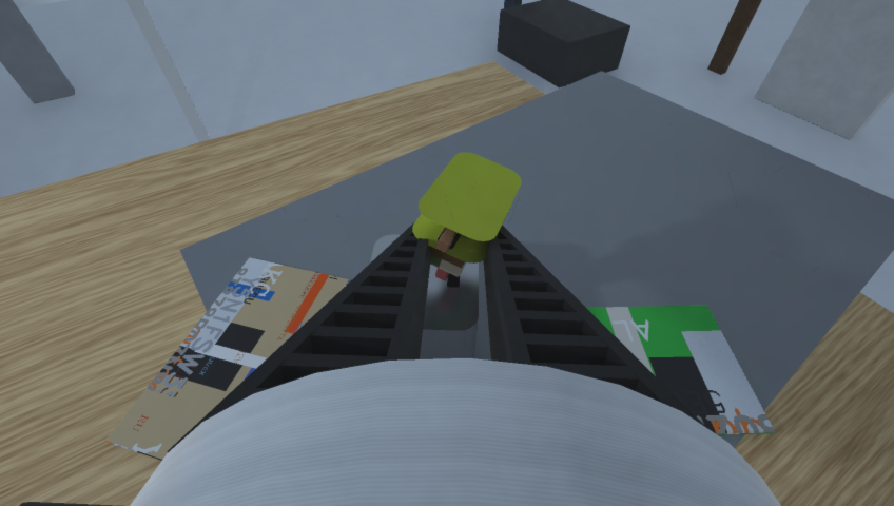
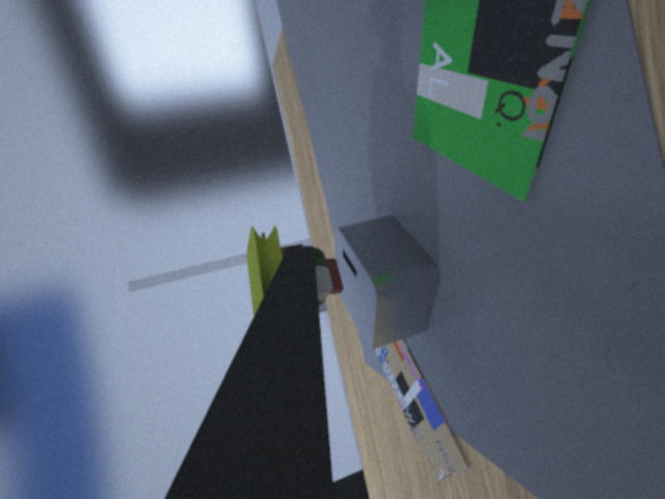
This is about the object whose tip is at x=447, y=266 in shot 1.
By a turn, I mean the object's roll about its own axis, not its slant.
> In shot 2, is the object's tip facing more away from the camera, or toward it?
Away

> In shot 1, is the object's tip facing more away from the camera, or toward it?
Away

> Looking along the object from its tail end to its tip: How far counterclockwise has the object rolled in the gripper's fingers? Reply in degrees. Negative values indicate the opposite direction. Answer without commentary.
-20
